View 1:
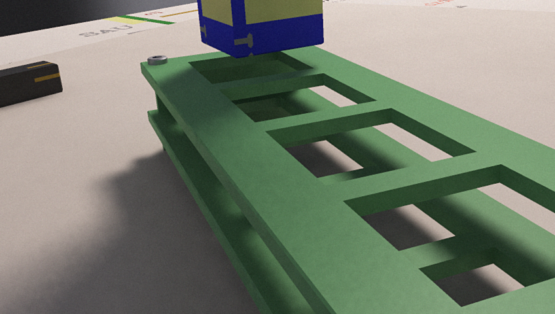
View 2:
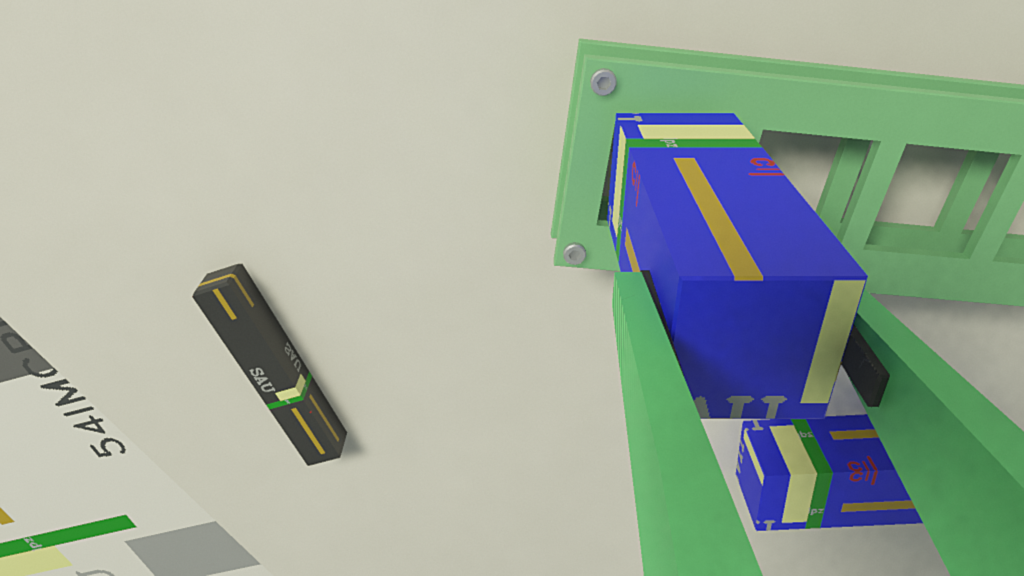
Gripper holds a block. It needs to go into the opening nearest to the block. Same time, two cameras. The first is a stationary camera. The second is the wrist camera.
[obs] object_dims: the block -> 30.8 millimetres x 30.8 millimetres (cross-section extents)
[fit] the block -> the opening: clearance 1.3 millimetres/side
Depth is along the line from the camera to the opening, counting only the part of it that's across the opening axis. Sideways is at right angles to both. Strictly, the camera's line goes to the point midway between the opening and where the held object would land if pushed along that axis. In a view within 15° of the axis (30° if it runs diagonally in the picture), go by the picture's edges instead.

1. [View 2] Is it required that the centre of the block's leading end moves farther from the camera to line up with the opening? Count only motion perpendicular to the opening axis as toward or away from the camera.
Yes
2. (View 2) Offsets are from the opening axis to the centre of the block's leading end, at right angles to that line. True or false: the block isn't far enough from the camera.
True
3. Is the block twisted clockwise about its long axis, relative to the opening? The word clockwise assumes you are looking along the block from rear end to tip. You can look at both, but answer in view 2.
No
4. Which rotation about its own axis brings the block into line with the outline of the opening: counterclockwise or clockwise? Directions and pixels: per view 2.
Clockwise
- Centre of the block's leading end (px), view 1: (260, 43)
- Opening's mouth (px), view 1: (247, 65)
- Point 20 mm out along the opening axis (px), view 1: (242, 4)
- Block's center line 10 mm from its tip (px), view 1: (258, 13)
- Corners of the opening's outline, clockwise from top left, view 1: (187, 62), (277, 49), (314, 68), (212, 84)
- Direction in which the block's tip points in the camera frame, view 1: [0.06, 0.93, 0.37]
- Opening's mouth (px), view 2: (664, 178)
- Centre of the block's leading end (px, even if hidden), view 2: (667, 168)
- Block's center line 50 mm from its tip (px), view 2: (710, 257)
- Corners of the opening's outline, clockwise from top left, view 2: (616, 114), (737, 126), (707, 235), (596, 225)
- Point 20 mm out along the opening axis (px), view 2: (677, 208)
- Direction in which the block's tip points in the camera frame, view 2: [0.00, -0.53, 0.85]
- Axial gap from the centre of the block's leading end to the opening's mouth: 6.2 mm
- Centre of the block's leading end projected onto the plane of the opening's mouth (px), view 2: (663, 159)
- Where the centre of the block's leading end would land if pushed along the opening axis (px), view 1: (262, 62)
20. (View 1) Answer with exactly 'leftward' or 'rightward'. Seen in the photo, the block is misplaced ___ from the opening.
rightward
